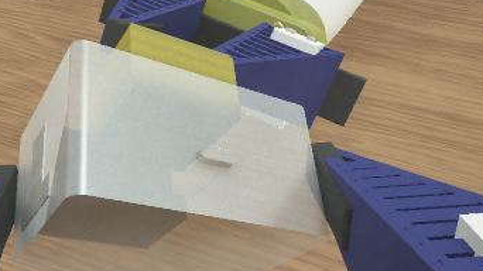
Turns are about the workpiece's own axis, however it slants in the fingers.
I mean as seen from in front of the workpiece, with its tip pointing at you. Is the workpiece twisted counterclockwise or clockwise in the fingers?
counterclockwise
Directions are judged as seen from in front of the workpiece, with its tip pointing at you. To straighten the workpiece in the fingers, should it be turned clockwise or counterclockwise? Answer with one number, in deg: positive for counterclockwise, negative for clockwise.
-31
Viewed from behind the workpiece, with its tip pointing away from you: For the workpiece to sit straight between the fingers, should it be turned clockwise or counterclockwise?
counterclockwise
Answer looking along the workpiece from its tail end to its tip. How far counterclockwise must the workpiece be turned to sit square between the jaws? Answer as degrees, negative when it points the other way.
31
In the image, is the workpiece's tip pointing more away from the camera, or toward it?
away
